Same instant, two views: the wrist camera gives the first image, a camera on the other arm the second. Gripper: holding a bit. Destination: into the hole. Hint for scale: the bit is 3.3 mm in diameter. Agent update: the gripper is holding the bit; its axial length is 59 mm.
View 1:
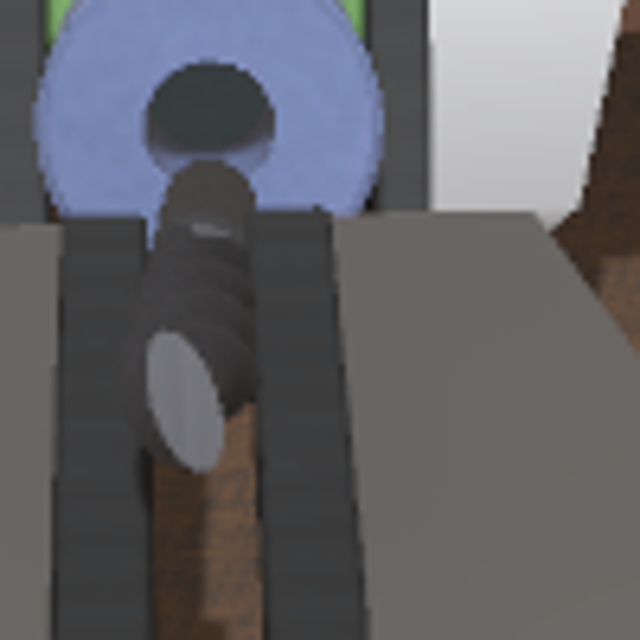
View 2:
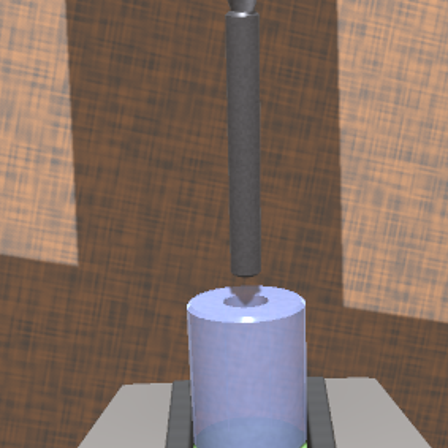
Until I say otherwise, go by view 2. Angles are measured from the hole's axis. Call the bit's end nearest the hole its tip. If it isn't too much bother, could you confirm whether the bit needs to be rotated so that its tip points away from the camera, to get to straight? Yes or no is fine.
No
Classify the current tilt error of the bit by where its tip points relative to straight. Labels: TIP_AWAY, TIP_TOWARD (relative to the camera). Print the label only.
TIP_AWAY
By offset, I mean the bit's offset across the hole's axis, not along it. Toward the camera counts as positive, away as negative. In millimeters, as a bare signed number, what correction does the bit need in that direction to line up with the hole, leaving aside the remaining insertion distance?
2
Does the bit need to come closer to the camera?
Yes.
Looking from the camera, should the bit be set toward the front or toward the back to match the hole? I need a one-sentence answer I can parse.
It should be set toward the front.
